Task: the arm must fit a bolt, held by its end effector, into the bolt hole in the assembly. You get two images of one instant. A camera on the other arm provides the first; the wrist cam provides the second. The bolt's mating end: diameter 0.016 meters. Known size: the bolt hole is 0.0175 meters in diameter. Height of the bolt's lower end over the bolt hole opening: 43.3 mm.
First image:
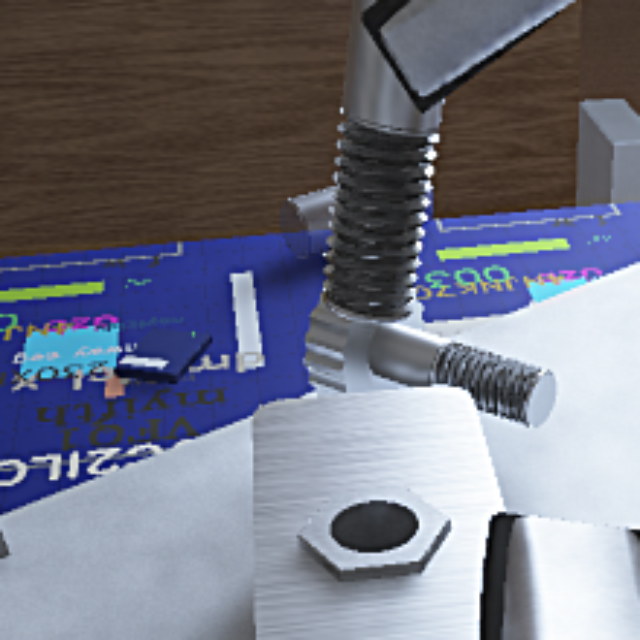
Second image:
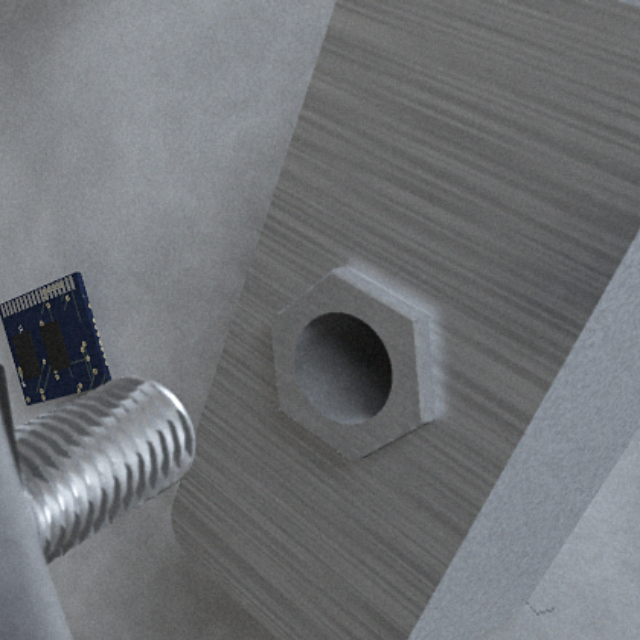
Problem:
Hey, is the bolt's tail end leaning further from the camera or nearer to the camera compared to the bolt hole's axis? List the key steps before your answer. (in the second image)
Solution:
If it were straight, the bolt would be seen about 51° from end-on
It's seen about 40° from end-on
Its tail end leans 51 - 40 = 11° nearer to the camera, so its tip points further from the camera
So: nearer
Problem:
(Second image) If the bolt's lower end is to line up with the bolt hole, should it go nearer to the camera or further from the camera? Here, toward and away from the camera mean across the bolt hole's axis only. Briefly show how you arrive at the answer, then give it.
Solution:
The second image: tip at (145, 431), bolt hole at (341, 368)
The first image: tip at (366, 307), bolt hole at (374, 526)
Let g be the gap along the axis, d the offset away from the second image's camera, and s the offset downward in the second image
s ≈ -0.6 mm
In the second image it looks 24.7 mm out along the axis: 0.65 g + 0.76 d = 24.7
In the first image it looks 37.6 mm out along the axis: 0.81 g - 0.44 d - 0.38 s = 37.6
Solving: g = 43.6 mm, d = -4.8 mm
So: further
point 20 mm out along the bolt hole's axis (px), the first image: (365, 437)
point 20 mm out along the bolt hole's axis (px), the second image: (248, 400)
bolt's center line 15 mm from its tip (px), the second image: (74, 470)
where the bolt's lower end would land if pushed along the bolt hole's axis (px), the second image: (364, 356)
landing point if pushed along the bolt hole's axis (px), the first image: (386, 513)
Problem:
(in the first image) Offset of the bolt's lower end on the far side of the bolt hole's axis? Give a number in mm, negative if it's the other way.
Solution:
3.9
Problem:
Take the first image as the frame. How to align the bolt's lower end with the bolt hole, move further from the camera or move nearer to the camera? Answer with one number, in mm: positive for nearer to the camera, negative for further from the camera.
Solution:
3.9
